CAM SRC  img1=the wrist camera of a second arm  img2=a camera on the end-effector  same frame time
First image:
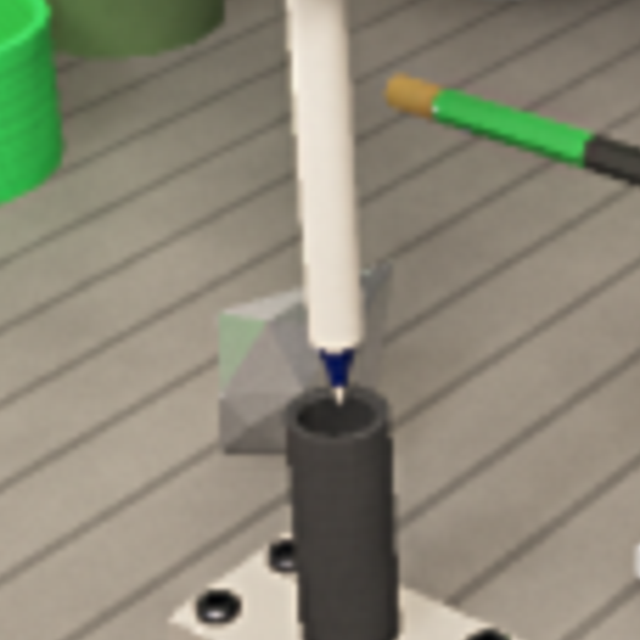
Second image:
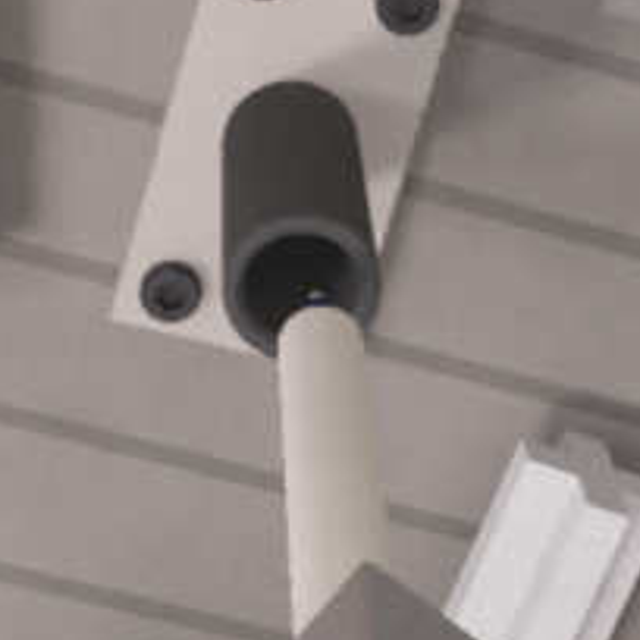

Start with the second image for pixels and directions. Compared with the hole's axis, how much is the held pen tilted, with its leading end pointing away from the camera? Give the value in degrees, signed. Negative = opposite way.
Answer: 0.0
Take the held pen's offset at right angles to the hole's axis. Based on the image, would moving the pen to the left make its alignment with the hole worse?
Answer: No
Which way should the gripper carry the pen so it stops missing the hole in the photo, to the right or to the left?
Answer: It should carry it to the left.
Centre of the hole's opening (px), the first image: (337, 412)
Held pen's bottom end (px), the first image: (340, 399)
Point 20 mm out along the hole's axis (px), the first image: (329, 288)
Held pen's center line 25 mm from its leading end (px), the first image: (330, 243)
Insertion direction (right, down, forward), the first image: [0.03, 0.89, 0.45]
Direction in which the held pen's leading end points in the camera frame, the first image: [0.03, 0.89, 0.45]
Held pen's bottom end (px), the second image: (316, 295)
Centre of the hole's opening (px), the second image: (302, 290)
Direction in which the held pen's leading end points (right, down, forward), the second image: [-0.07, -0.30, 0.95]
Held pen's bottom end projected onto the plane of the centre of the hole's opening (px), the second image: (315, 289)
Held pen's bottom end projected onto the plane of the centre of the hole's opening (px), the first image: (340, 408)
